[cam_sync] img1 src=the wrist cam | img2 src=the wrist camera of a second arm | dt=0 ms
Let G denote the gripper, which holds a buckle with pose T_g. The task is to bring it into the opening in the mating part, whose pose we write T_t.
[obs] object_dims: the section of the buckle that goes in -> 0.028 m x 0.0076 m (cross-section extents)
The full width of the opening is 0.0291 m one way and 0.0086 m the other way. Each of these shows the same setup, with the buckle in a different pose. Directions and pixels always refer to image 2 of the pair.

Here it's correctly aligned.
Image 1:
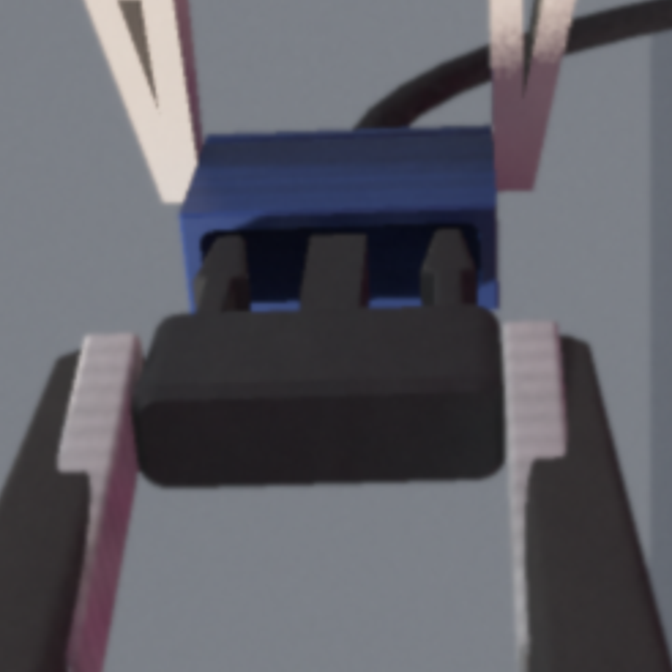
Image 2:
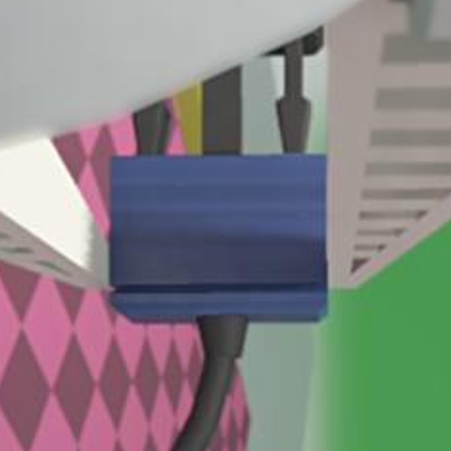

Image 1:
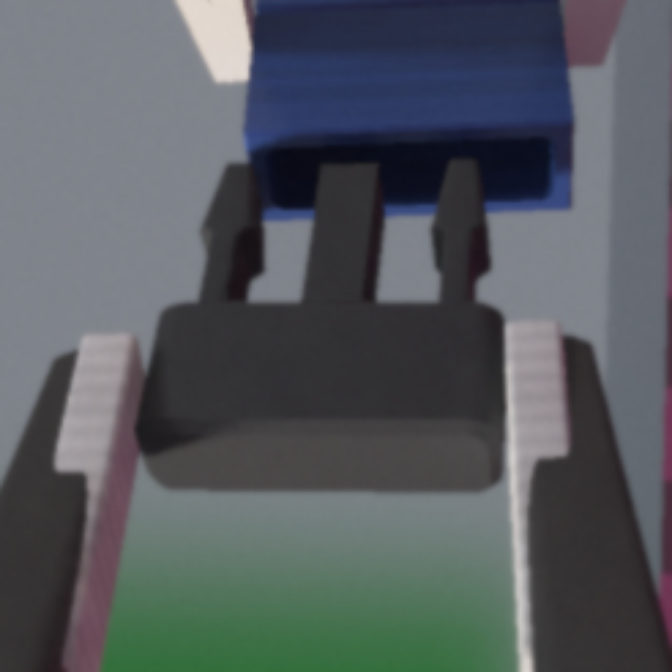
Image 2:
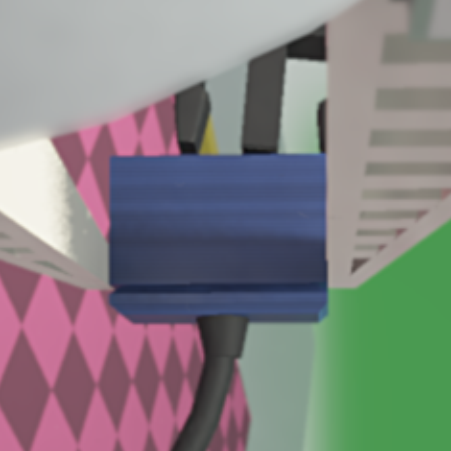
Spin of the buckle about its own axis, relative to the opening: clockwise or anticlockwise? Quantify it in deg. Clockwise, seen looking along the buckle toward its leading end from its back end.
anticlockwise, 3 degrees

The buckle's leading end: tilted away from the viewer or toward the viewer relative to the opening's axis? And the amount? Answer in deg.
toward, 3 degrees

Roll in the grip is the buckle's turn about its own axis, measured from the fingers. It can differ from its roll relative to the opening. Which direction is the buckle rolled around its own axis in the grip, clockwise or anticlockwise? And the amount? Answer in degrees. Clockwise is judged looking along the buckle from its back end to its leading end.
anticlockwise, 3 degrees

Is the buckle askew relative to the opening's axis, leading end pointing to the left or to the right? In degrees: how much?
left, 5 degrees
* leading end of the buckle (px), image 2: [259, 157]
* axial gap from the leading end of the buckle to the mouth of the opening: 1.5 mm

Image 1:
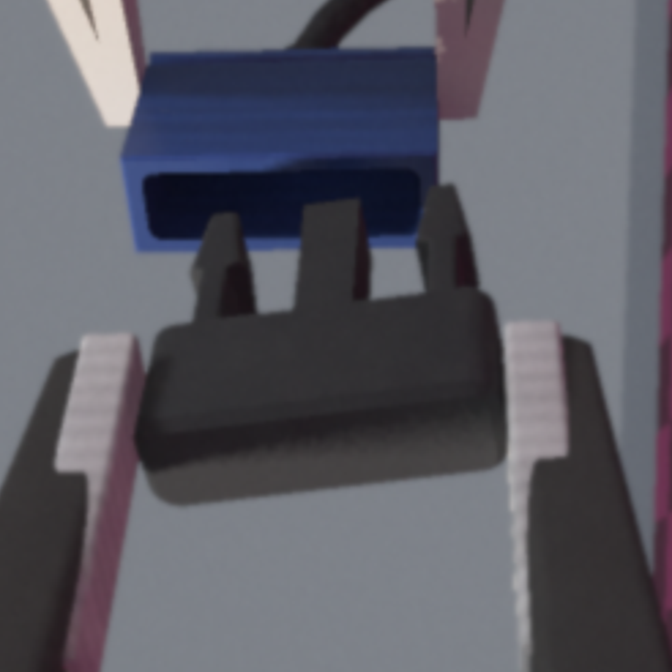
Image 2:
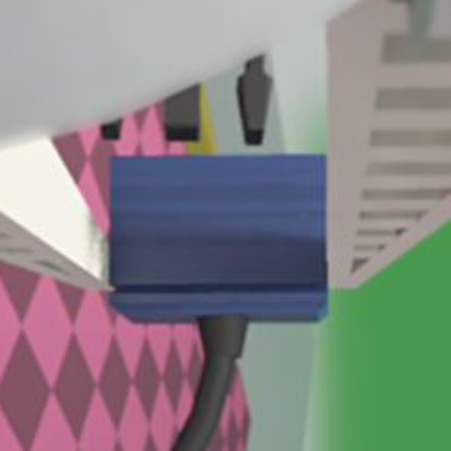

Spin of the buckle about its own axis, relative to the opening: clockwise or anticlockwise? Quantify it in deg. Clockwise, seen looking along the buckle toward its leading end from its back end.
anticlockwise, 8 degrees

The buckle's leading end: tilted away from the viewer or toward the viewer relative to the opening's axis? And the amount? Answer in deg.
0 degrees

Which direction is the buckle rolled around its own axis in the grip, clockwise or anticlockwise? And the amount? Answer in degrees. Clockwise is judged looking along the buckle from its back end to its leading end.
anticlockwise, 7 degrees

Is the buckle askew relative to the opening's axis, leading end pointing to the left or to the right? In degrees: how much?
0 degrees
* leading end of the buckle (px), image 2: [182, 134]
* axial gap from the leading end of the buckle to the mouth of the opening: 5.0 mm

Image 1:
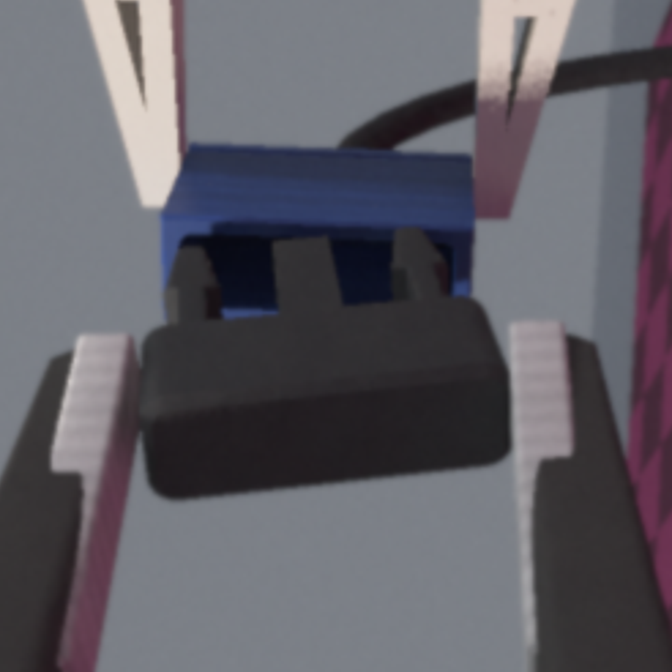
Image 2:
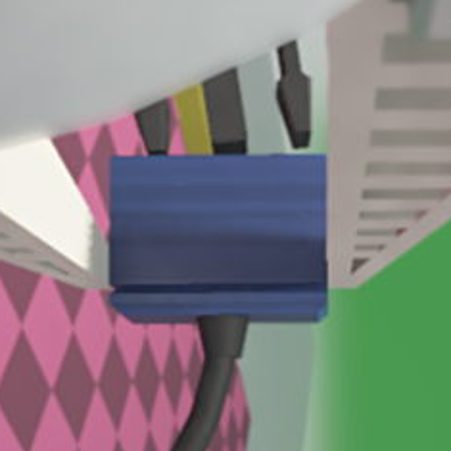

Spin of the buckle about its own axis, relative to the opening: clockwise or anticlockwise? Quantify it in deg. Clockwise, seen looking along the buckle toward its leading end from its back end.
anticlockwise, 4 degrees

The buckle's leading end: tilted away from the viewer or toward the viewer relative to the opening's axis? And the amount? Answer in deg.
toward, 2 degrees

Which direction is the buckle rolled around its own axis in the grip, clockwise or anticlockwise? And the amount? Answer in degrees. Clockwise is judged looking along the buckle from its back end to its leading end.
0 degrees

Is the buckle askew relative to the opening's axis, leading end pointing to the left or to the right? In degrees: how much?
right, 9 degrees

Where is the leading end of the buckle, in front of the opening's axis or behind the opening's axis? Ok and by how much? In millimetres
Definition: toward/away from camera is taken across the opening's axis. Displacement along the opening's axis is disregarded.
in front, 1.7 mm
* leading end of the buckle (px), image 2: [230, 149]
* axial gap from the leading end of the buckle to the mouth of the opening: 2.2 mm
